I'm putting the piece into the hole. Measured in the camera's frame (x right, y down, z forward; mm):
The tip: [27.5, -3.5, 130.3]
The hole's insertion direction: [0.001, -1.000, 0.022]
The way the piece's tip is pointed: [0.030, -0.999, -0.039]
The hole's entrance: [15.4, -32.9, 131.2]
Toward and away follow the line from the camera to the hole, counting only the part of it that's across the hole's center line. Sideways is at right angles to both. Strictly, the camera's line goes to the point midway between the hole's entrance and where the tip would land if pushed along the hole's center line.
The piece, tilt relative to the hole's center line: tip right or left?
Right
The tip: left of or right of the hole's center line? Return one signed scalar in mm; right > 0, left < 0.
12
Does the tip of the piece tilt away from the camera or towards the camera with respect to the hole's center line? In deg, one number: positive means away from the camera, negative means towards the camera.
-3
